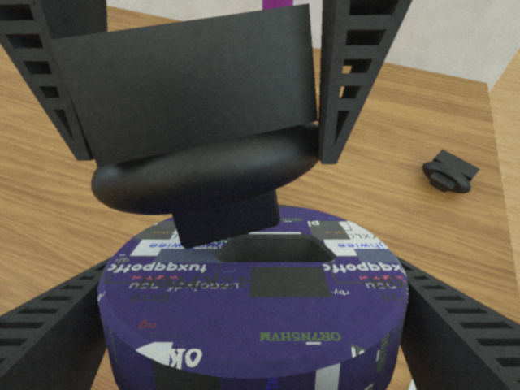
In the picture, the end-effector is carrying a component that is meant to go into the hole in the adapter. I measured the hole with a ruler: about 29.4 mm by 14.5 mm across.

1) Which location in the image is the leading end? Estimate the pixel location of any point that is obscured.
(230, 227)

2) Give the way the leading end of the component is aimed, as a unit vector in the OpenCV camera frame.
[0.15, 0.90, 0.40]

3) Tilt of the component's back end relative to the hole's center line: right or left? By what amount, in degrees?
Left, 8.8°

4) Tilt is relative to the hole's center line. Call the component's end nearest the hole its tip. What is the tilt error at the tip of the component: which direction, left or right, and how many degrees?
Right, 8.8°

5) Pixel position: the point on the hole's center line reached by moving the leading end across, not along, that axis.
(275, 229)

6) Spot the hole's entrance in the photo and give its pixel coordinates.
(274, 246)

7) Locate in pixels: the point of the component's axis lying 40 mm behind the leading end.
(195, 70)

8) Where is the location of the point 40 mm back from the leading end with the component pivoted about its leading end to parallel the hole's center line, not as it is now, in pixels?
(224, 68)

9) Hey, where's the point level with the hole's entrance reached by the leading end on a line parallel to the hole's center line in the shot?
(230, 244)

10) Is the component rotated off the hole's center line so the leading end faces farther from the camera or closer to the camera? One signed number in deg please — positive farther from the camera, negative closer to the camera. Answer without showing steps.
4.9

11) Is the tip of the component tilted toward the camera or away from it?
away

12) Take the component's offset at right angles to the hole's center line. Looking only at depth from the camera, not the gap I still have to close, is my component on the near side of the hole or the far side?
It's on the far side.

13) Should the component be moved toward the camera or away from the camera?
toward the camera

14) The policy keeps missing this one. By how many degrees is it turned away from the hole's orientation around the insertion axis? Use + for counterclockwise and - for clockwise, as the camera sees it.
13.7°

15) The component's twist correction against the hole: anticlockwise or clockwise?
The twist correction is clockwise.

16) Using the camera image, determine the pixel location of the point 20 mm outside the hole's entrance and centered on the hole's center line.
(275, 175)
